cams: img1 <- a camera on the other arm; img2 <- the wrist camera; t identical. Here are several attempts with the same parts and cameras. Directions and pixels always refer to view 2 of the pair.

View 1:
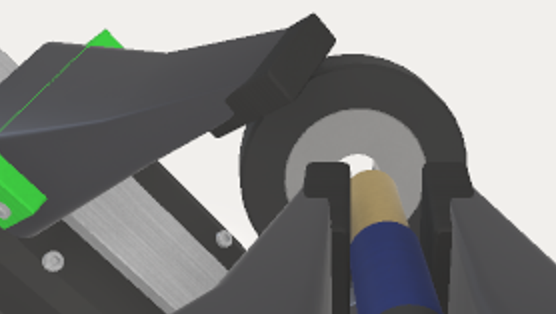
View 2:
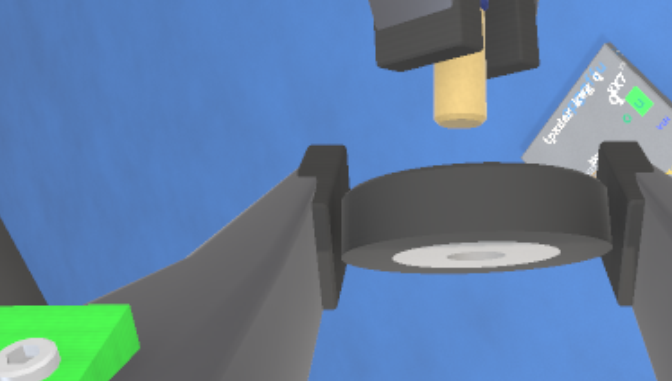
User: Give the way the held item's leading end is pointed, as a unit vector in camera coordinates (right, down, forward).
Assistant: [-0.03, -0.97, 0.26]

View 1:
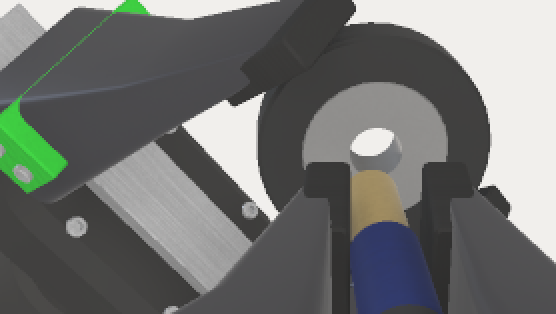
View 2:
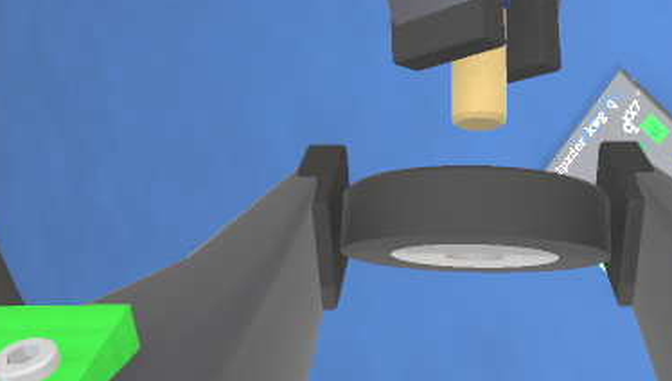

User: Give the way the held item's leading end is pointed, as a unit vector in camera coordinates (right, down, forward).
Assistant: [0.03, -0.97, 0.24]
